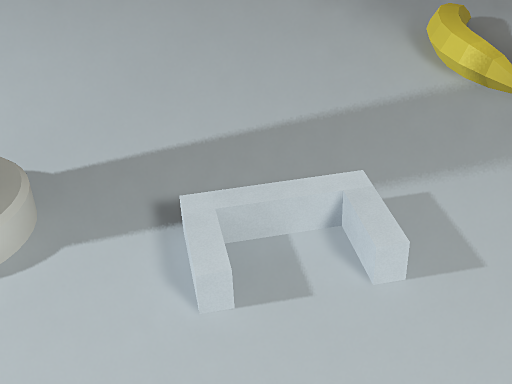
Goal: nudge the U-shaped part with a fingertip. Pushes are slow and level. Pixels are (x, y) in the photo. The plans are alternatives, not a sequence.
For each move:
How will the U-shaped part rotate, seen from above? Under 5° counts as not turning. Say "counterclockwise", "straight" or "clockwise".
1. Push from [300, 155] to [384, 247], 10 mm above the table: clockwise
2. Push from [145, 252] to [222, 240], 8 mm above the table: straight
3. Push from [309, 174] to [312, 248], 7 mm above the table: clockwise
